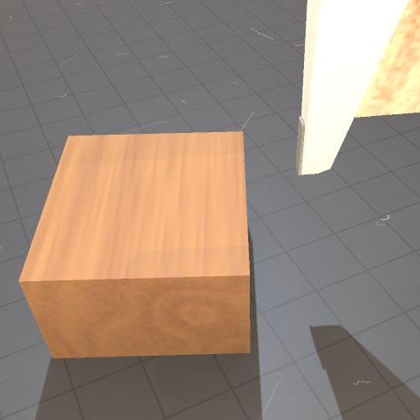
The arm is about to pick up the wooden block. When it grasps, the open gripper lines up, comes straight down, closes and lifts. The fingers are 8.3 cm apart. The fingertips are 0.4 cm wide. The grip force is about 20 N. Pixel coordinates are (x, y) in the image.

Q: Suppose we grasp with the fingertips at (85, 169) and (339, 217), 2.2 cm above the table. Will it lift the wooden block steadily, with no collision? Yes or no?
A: No
